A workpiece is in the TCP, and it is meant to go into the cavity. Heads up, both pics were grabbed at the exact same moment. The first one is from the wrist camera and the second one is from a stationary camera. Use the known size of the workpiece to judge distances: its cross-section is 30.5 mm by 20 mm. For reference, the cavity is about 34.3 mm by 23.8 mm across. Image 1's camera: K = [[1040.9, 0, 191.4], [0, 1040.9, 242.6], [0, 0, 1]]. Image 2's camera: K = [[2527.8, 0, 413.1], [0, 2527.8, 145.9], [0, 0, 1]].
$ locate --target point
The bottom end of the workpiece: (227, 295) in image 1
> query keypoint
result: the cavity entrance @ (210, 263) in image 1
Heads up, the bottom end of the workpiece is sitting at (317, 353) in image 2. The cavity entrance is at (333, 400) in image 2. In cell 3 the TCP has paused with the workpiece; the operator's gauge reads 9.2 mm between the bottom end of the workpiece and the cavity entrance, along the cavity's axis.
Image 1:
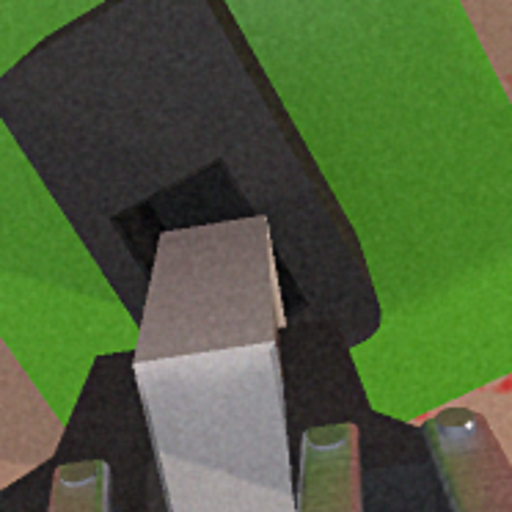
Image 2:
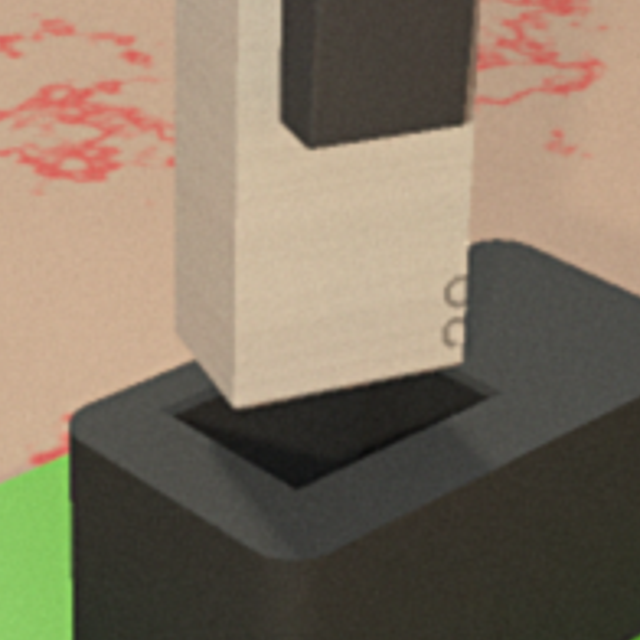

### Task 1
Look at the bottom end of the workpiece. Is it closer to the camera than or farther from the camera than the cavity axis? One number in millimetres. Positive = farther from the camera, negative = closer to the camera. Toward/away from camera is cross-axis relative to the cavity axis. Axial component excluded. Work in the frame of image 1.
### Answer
3
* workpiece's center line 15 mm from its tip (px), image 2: (320, 246)
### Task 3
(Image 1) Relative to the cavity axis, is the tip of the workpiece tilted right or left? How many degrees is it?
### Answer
0 degrees
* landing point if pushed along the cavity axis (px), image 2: (315, 417)
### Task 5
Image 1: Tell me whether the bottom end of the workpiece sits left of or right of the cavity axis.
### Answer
right
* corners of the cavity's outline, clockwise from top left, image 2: (170, 409), (365, 325), (492, 392), (297, 485)
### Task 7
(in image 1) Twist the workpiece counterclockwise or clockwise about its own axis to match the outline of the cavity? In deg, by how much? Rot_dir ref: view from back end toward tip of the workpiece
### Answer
19 degrees counterclockwise
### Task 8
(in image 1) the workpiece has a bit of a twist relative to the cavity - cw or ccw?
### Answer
cw
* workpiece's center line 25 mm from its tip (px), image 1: (226, 353)
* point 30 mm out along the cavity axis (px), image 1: (205, 326)
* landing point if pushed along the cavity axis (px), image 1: (228, 277)
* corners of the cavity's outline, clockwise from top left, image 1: (114, 220), (219, 162), (303, 304), (202, 356)
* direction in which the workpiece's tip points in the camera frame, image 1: [0.04, -0.35, 0.94]
